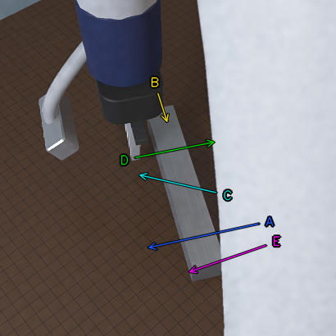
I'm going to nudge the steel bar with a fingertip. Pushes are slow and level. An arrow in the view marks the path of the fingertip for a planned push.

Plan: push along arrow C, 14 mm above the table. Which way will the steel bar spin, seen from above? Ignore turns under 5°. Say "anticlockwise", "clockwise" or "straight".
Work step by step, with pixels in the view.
The push goes from (216, 192) to (140, 175).
In the view, it goes mostly left.
The center of mass is at (181, 185).
The push's line passes through the center of mass.
Pushing left, through the center of mass, slides it with almost no turn.
Answer: straight
